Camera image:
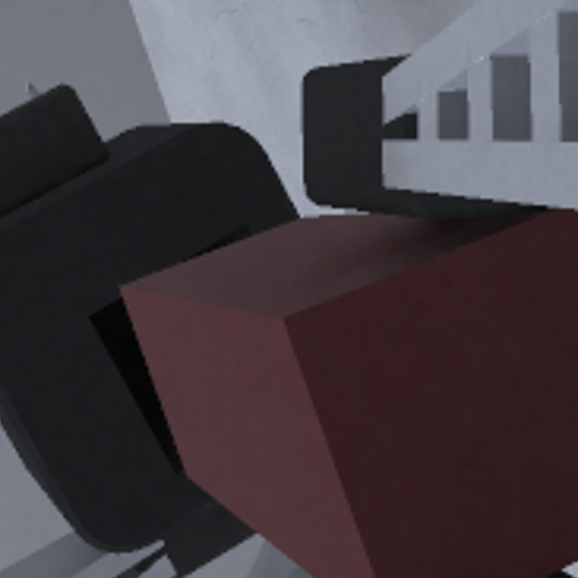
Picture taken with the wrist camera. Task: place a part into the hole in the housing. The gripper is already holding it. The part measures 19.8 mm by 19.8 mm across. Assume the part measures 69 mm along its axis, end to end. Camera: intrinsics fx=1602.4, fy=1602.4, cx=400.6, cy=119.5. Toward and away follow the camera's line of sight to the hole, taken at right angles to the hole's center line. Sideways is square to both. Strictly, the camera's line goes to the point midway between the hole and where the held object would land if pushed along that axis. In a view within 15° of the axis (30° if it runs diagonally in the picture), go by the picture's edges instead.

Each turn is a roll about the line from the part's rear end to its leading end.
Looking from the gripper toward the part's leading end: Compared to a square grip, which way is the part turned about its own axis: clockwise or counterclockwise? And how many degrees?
counterclockwise, 17 degrees
